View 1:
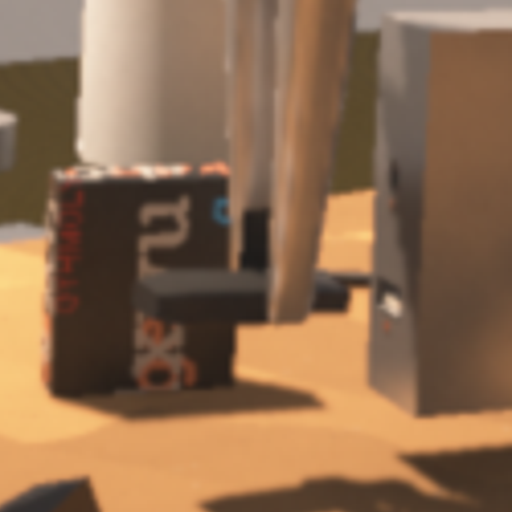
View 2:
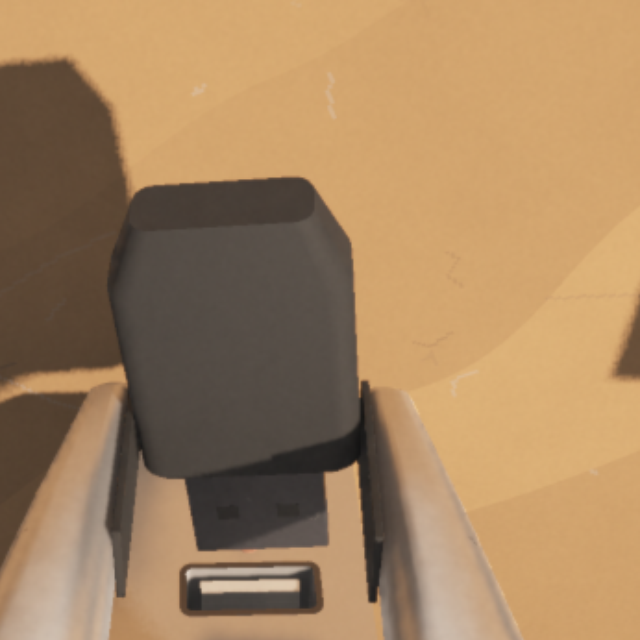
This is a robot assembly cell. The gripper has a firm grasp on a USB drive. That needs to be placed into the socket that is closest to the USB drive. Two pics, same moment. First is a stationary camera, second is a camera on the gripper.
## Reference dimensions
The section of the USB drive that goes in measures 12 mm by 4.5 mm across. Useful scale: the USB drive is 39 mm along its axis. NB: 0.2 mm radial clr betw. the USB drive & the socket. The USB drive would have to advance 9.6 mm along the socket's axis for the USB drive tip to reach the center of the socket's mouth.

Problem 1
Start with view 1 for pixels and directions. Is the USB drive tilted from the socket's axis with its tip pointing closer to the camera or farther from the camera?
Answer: farther

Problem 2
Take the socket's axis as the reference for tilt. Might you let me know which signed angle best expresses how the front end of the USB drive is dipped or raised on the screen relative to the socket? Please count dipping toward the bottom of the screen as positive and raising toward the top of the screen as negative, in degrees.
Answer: +2°

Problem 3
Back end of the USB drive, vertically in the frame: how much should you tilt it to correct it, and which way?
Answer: 2°, down

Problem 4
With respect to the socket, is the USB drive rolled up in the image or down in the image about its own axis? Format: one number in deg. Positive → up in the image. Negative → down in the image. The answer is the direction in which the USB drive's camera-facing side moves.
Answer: -3

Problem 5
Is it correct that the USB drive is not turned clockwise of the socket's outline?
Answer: No

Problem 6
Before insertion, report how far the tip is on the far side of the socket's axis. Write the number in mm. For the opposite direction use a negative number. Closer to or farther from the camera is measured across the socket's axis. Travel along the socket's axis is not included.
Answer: 0.8

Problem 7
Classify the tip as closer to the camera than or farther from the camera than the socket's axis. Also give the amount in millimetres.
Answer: farther, 0.8 mm

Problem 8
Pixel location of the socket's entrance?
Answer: (388, 298)

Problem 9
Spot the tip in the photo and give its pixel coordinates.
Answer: (339, 295)

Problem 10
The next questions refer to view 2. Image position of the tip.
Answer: (263, 530)

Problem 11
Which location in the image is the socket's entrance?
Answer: (250, 588)

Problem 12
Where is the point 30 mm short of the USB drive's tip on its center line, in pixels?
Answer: (233, 292)

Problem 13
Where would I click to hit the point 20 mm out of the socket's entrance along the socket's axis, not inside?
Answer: (253, 442)

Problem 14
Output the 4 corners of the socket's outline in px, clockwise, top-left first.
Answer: (186, 569), (313, 566), (317, 608), (186, 610)

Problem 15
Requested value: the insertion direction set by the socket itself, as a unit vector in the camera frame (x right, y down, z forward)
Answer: [0.01, 0.80, 0.60]

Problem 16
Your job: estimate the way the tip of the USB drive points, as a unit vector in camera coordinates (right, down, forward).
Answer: [0.10, 0.76, 0.65]

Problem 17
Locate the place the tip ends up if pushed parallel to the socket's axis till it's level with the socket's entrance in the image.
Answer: (261, 596)

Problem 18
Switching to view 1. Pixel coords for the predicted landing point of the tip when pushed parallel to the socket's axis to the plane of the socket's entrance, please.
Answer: (387, 292)

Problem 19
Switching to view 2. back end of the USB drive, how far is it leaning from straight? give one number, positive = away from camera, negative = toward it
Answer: -4°

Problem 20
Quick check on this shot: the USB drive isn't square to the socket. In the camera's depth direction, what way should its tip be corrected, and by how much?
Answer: Toward the camera, 4°
